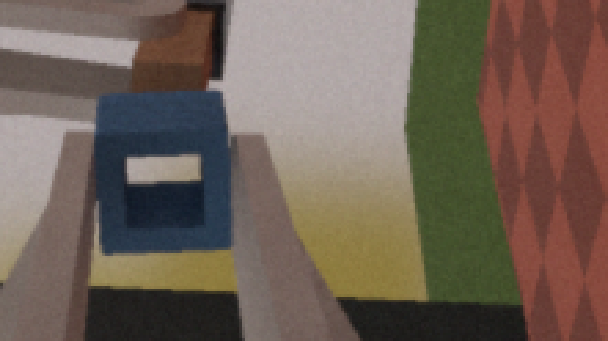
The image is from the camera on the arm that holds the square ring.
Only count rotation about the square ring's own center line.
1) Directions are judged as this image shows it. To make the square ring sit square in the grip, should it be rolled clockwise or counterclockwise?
Clockwise
